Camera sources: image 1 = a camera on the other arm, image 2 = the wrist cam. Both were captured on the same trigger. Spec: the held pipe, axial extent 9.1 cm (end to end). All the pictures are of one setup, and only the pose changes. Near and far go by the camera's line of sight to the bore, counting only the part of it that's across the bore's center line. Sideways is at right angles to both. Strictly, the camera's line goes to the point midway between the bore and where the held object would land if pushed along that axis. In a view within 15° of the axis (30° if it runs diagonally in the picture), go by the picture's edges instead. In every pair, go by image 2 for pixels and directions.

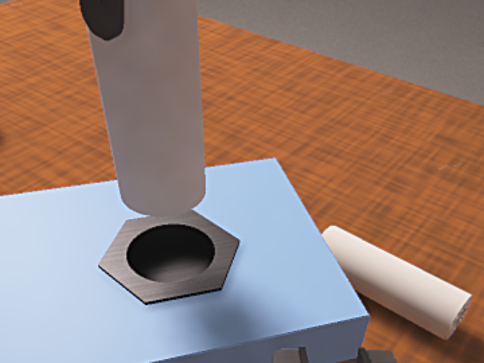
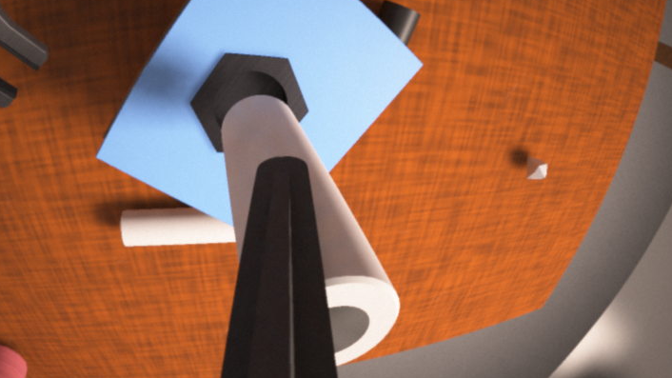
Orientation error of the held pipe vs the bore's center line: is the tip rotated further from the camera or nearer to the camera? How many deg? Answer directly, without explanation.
0 degrees
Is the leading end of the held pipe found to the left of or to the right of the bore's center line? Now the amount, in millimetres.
0 mm
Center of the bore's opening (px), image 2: (250, 107)
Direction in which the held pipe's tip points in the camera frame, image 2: [-0.20, -0.56, 0.80]
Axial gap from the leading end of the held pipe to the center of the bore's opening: 27 mm

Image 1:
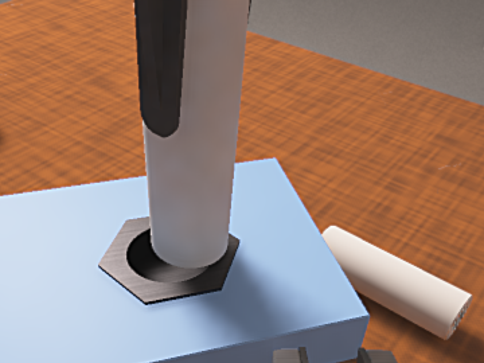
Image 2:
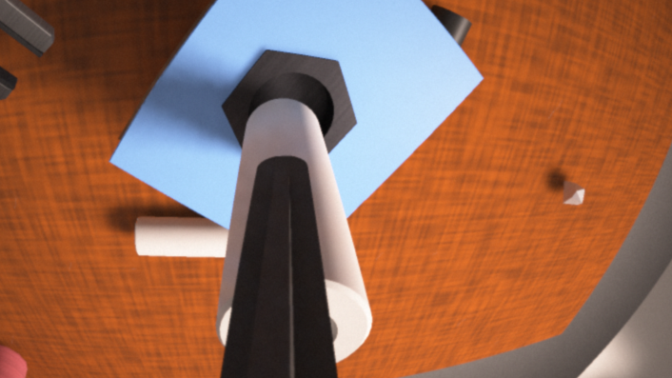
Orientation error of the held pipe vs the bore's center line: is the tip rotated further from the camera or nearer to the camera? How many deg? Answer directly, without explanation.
Further, 3 degrees
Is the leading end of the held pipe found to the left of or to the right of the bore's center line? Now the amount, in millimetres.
Left, 6 mm
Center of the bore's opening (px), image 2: (292, 114)
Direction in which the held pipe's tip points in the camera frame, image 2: [-0.03, -0.55, 0.83]
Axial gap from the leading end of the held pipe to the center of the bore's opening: 3 mm

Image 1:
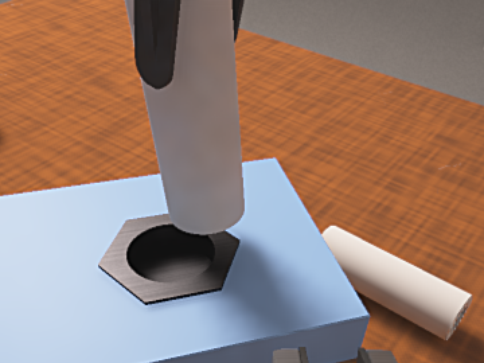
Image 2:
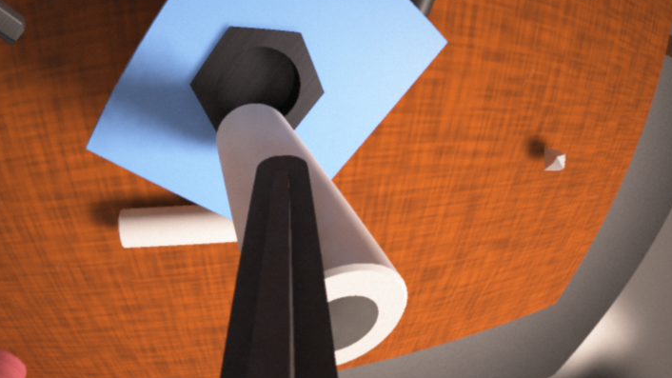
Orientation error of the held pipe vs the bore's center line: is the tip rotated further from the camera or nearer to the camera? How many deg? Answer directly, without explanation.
Further, 2 degrees
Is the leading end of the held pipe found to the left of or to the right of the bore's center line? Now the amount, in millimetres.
Left, 9 mm
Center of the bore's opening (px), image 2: (259, 87)
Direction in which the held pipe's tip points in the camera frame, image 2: [-0.24, -0.51, 0.82]
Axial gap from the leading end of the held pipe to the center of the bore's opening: 11 mm

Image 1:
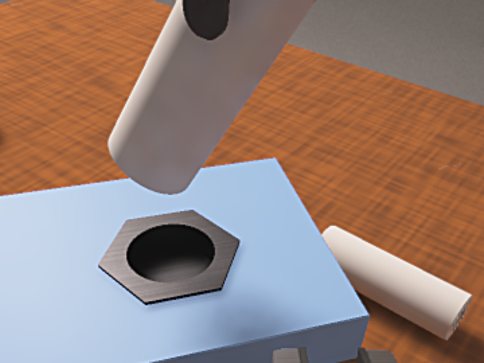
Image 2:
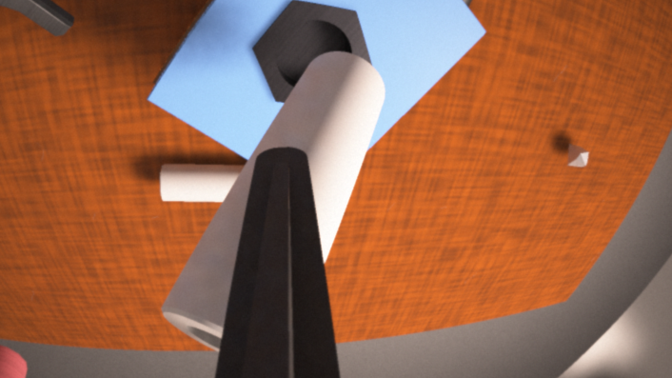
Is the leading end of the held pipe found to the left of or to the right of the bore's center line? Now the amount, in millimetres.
Right, 3 mm
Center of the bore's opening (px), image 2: (314, 57)
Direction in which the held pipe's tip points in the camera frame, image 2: [0.37, -0.76, 0.53]
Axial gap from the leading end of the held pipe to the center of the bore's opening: 37 mm
